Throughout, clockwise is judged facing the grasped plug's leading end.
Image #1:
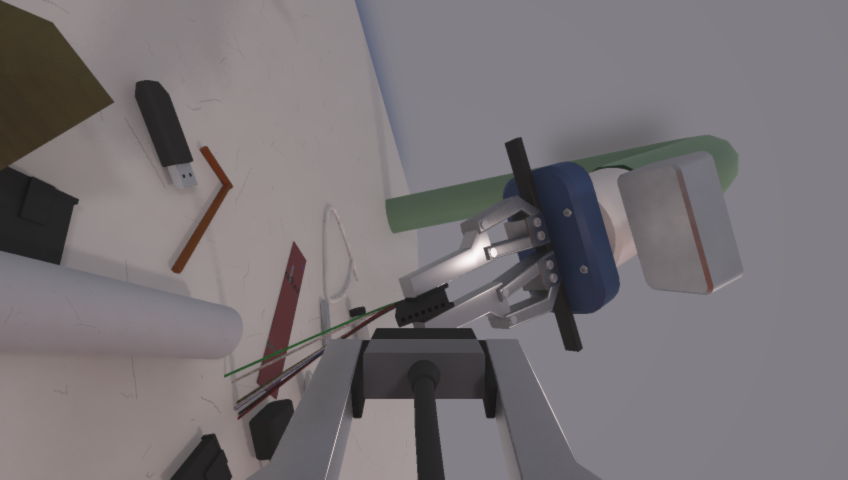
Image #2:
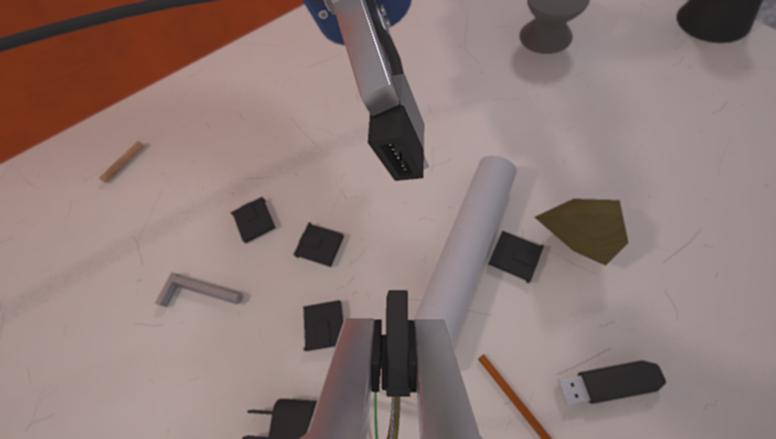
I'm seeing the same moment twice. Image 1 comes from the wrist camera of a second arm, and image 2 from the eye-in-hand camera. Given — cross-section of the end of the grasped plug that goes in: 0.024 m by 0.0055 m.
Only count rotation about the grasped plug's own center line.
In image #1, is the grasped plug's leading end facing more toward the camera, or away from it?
toward

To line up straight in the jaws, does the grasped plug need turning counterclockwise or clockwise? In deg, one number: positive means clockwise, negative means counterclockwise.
2.8
